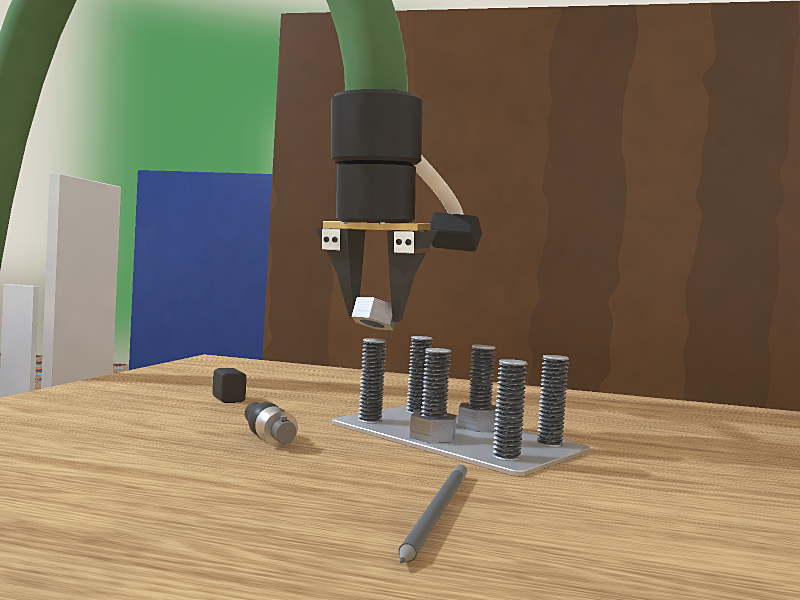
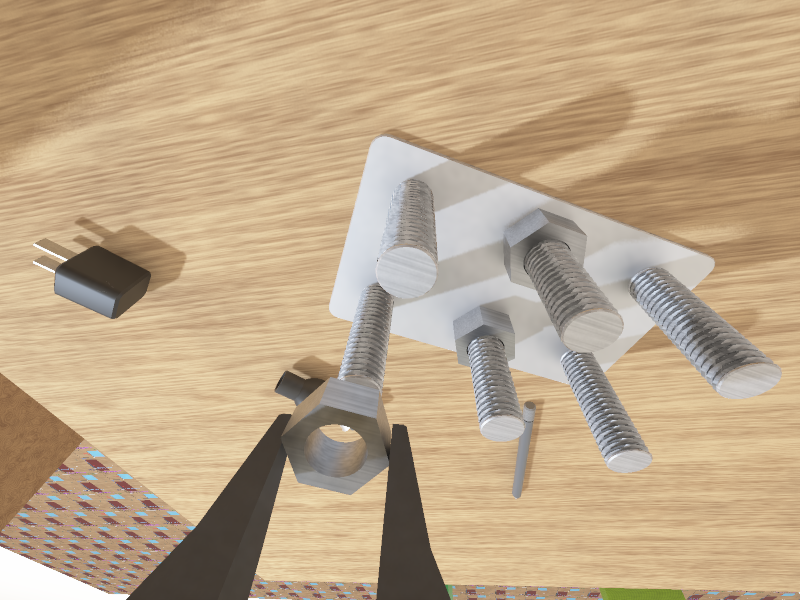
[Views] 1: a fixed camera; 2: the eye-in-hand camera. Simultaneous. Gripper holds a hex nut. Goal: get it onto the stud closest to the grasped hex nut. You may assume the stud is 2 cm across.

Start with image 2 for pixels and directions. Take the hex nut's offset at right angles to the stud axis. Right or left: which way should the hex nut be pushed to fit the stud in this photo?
It should be pushed to the right.
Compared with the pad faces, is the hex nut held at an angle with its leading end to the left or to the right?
left
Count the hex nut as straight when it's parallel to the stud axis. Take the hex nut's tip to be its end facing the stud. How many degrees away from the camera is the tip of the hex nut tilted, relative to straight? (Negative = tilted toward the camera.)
20°
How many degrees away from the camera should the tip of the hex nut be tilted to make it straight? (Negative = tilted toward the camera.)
-20°
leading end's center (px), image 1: (372, 323)
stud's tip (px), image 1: (375, 339)
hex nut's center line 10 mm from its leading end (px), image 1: (375, 312)
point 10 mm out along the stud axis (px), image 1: (375, 327)
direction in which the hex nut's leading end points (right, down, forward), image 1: [-0.24, 0.94, -0.25]
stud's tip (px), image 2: (358, 392)
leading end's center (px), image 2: (344, 419)
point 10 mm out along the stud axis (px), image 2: (354, 413)
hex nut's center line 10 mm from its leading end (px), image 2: (339, 437)
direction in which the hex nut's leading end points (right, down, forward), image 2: [0.00, -0.28, 0.96]
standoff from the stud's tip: 12.7 mm
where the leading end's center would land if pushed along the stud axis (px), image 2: (350, 392)
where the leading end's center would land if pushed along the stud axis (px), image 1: (371, 339)
